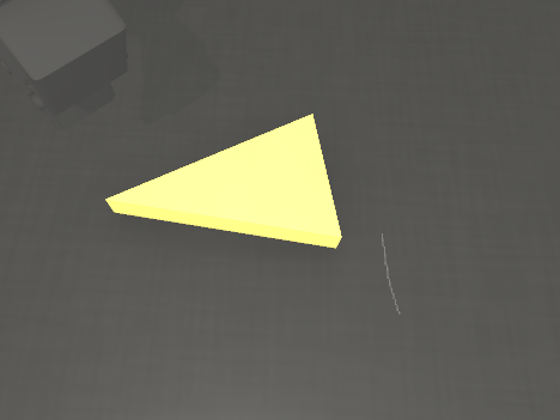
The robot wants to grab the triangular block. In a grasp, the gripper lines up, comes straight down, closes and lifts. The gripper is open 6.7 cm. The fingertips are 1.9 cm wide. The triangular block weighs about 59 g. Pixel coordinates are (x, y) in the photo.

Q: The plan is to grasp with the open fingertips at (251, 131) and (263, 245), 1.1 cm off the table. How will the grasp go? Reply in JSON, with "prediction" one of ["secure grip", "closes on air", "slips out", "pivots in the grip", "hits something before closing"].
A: {"prediction": "secure grip"}
